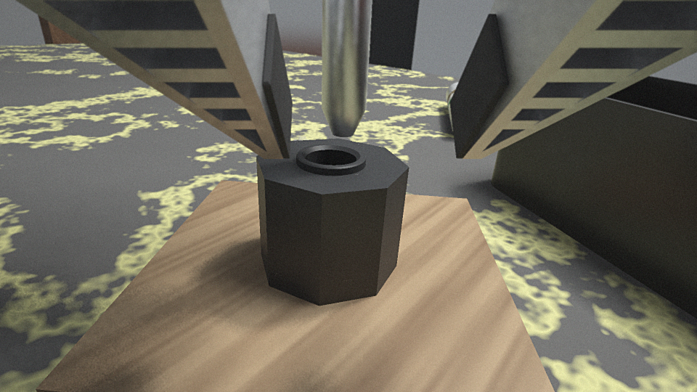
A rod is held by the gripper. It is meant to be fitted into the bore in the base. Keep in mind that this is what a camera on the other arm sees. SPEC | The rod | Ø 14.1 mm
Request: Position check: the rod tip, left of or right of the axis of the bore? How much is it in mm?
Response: 3.6 mm right
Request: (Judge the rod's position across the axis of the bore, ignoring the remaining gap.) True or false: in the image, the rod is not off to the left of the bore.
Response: True
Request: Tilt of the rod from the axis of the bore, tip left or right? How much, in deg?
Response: 1.0 deg right
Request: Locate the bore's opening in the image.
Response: x=331, y=154
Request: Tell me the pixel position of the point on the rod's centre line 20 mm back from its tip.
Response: x=345, y=70
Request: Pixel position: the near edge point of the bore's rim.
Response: x=330, y=163
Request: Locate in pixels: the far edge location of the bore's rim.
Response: x=331, y=146
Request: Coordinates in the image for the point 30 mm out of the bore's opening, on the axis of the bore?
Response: x=334, y=59
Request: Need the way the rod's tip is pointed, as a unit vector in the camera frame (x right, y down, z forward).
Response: [-0.03, 0.90, 0.44]
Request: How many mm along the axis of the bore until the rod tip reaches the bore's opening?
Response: 7.0 mm
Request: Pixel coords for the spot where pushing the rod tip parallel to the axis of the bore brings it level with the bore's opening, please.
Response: x=342, y=154
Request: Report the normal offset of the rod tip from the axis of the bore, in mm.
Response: 3.7
